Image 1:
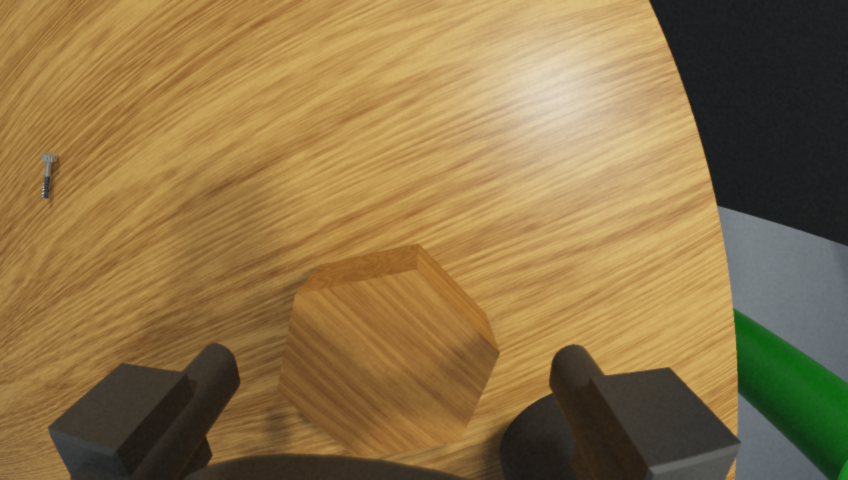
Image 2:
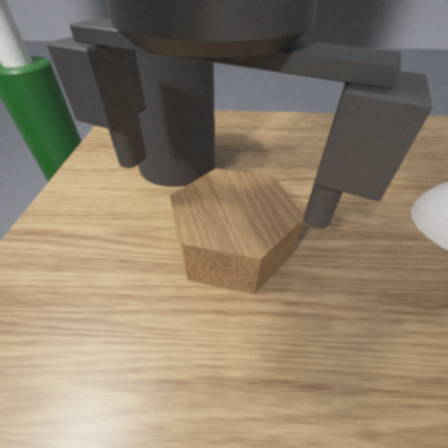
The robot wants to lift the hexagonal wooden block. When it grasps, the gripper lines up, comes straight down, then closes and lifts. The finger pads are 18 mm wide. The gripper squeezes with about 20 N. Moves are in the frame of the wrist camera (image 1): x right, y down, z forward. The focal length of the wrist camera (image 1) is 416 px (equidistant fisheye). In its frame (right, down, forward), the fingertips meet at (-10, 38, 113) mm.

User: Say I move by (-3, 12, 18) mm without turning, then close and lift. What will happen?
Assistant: The fingers miss it, and close on air.
